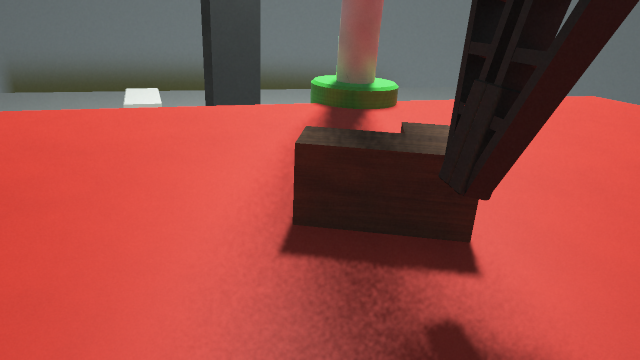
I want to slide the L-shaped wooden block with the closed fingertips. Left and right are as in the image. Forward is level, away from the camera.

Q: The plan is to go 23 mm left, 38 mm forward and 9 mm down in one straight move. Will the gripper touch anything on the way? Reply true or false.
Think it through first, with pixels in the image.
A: Path of the gripper's tip: [462, 188] to [369, 170]
Height above the table: 35 mm to 26 mm
After 29 mm, a finger hits the L-shaped wooden block at [403, 151].
Answer: true
